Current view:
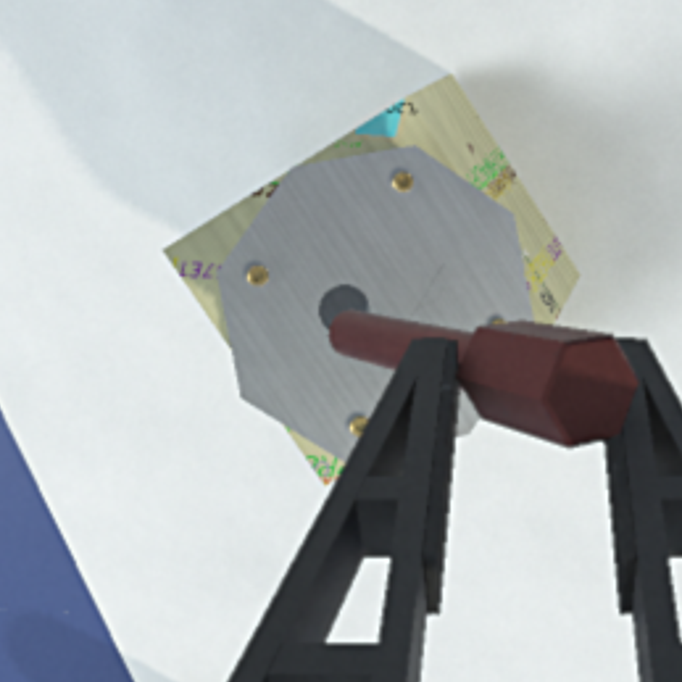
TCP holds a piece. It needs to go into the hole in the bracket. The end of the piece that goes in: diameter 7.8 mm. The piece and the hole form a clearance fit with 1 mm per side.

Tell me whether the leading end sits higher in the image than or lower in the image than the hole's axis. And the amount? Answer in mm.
Lower, 1.3 mm
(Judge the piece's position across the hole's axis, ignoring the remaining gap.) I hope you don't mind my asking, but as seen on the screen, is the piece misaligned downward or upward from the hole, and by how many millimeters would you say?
Downward, 1.3 mm
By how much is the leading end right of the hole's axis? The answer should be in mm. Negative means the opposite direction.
-0.7
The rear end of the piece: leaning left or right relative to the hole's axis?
Right
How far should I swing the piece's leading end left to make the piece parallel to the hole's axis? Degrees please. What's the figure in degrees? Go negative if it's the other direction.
-19
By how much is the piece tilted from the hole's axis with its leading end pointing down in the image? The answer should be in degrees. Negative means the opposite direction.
1
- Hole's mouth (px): (344,309)
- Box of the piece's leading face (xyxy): [331, 313, 366, 351]
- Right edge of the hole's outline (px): (369,309)
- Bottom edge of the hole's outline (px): (344,334)
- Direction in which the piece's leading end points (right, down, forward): [-0.54, 0.04, 0.84]
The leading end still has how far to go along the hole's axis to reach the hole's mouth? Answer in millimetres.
Hard to tell when looking along the axis: about 11 to 32 mm. A look from the side would settle it.
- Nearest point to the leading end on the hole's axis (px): (352,325)
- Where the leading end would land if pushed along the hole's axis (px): (340,316)
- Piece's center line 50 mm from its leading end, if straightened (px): (372,381)
